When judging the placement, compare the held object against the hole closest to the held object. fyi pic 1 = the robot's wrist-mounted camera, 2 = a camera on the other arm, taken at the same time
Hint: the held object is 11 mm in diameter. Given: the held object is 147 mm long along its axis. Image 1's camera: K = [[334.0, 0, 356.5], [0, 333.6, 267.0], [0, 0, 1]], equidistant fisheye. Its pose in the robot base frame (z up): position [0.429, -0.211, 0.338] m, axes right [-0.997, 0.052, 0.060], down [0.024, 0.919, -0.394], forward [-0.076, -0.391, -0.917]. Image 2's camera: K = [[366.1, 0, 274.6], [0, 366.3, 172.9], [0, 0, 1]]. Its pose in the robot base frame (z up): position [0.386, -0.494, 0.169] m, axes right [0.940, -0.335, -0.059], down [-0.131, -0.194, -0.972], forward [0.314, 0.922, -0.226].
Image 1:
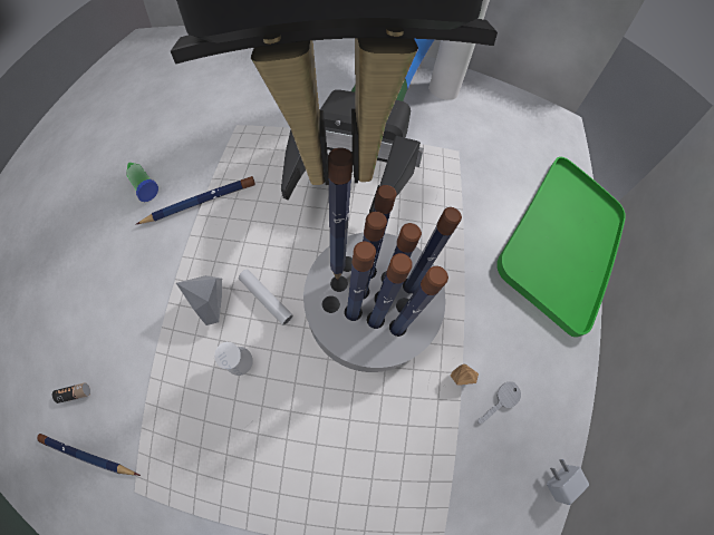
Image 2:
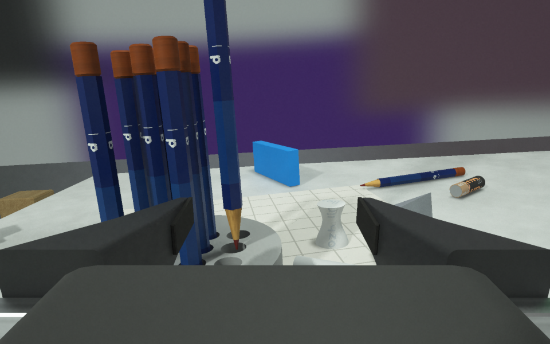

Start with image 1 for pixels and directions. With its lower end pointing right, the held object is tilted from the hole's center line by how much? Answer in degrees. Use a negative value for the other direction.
0
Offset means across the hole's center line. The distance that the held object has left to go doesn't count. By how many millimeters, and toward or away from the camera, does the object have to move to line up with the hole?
3.2 mm toward the camera.
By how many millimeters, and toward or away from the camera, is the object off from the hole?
3.2 mm away from the camera.
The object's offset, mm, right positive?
-1.3 mm
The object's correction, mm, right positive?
1.3 mm
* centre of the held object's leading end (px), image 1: [337, 279]
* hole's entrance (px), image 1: [339, 283]
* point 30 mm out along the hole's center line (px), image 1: [339, 269]
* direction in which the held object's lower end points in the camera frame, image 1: [-0.06, 0.39, 0.92]
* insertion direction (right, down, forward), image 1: [-0.06, 0.39, 0.92]
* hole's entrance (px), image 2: [233, 247]
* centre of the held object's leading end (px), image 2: [237, 249]
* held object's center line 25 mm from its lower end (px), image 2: [233, 206]
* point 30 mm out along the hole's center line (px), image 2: [228, 196]
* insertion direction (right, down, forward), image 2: [0.06, 0.97, 0.23]
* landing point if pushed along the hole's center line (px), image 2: [237, 249]
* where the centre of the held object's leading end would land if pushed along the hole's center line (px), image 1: [337, 280]
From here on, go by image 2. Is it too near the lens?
Yes
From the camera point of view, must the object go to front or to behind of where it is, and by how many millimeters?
To behind, 2.9 mm
